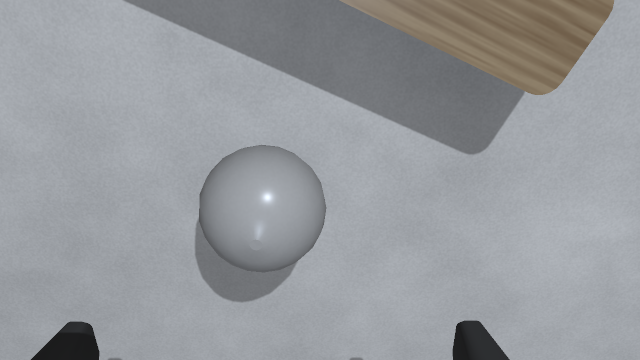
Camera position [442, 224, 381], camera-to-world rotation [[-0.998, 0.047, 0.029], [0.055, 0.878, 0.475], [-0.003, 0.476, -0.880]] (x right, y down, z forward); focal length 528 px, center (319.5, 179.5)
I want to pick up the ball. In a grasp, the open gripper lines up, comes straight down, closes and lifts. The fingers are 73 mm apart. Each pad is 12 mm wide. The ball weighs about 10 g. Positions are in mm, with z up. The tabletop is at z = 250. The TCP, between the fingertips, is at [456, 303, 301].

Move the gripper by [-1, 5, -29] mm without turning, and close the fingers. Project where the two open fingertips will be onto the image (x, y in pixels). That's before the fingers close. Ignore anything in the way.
[148, 271] and [433, 270]

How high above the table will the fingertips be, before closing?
23 mm

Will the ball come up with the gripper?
No.

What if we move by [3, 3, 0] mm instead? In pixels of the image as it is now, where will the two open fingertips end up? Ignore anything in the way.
[87, 351] and [440, 350]
